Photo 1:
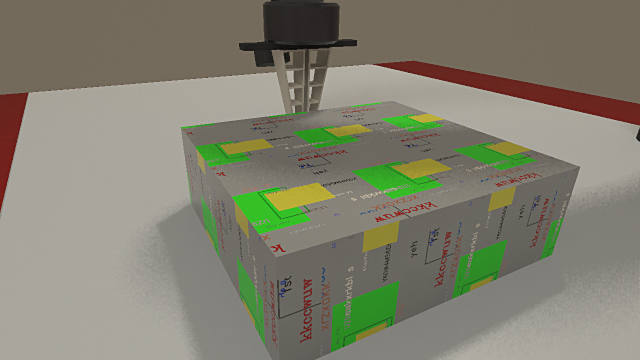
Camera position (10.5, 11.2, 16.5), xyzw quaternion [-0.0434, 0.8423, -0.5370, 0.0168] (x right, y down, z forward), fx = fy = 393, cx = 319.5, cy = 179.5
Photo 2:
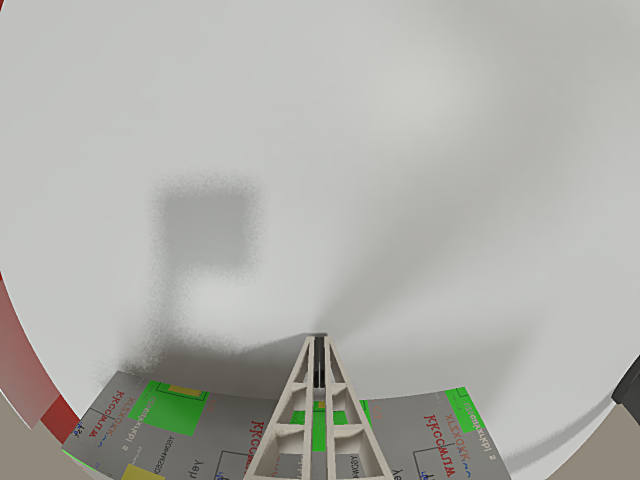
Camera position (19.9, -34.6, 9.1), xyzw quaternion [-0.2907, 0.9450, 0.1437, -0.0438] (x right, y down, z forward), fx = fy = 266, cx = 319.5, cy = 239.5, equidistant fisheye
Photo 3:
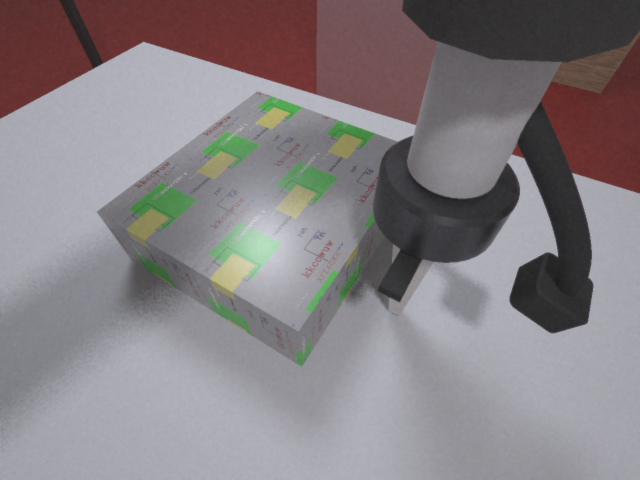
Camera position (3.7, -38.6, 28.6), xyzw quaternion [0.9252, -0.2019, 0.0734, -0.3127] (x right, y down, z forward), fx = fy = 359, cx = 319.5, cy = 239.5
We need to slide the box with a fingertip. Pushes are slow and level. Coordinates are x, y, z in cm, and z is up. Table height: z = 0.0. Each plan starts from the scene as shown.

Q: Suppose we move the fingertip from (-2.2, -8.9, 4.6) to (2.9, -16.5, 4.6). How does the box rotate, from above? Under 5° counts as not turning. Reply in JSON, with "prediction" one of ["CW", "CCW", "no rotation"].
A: {"prediction": "CCW"}

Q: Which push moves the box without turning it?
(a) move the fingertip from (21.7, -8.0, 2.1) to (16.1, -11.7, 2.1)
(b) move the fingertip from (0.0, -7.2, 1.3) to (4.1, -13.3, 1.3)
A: (a)

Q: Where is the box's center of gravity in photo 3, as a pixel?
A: (275, 205)

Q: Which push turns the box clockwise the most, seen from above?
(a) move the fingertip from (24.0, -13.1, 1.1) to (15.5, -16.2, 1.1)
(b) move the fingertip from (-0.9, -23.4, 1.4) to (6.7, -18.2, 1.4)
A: (a)

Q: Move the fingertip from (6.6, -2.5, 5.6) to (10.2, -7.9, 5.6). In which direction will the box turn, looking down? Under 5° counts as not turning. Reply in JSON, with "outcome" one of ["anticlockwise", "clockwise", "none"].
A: {"outcome": "clockwise"}

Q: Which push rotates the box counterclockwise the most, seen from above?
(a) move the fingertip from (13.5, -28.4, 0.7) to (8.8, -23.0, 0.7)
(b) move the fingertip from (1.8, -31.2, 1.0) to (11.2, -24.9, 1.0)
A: (b)

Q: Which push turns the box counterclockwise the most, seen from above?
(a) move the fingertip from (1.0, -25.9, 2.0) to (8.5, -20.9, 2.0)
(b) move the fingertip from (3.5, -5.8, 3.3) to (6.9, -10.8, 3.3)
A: (a)

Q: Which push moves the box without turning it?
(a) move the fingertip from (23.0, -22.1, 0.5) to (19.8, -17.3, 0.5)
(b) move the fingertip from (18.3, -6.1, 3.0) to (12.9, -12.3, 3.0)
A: (b)
